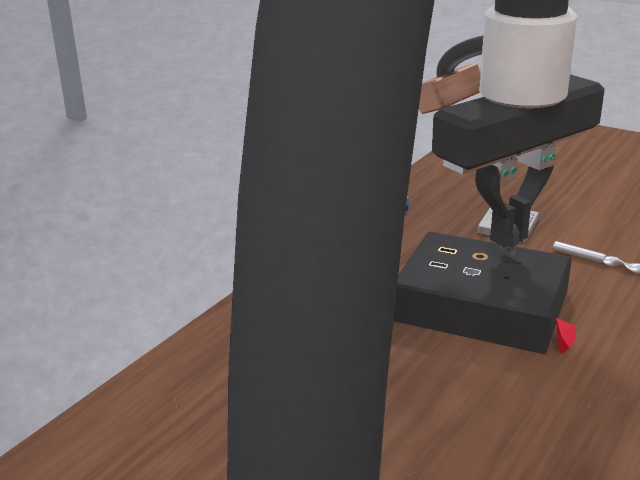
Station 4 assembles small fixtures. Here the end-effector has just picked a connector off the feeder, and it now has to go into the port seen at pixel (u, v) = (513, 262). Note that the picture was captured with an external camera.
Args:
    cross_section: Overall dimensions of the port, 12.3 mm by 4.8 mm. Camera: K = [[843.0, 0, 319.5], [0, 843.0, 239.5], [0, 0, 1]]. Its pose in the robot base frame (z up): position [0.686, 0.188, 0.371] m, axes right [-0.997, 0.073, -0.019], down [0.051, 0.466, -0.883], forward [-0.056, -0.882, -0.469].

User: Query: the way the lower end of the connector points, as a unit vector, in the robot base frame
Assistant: [-0.11, -0.20, -0.97]

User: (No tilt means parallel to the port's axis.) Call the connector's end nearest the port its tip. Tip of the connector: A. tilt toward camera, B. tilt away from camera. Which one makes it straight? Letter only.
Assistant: A

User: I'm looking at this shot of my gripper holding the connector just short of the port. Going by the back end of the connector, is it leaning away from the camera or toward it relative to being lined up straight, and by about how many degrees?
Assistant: Toward the camera, 13°

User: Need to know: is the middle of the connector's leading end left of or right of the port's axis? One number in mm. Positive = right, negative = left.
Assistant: -5.3

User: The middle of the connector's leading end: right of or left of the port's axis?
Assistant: left

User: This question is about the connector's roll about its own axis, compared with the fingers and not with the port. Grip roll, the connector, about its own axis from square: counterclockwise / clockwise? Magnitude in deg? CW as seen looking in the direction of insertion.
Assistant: Unclear from this view: somewhere between 4° clockwise and 27° counterclockwise. I'd look again from closer, or from another side.

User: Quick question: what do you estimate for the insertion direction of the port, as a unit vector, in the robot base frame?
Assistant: [0.00, 0.00, -1.00]

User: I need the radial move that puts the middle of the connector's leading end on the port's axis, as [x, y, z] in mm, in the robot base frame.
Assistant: [-1.9, 11.3, 0.0]

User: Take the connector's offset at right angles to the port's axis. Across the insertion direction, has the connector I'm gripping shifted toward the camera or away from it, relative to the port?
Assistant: It has shifted away from the camera.

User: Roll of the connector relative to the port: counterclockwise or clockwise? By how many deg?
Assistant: Hard to tell from this view: probably between 47° clockwise and 15° clockwise. I'd look again from closer, or from another side.

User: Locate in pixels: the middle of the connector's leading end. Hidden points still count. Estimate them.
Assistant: (507, 252)

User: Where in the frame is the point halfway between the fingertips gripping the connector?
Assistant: (508, 238)

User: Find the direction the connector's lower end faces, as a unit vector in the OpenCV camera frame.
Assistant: [0.11, 0.76, 0.64]

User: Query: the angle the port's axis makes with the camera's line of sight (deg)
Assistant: 61°

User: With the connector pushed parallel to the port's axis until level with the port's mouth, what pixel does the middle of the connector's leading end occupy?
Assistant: (507, 255)

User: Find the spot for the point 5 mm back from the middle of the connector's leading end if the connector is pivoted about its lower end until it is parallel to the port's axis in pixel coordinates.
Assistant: (508, 246)
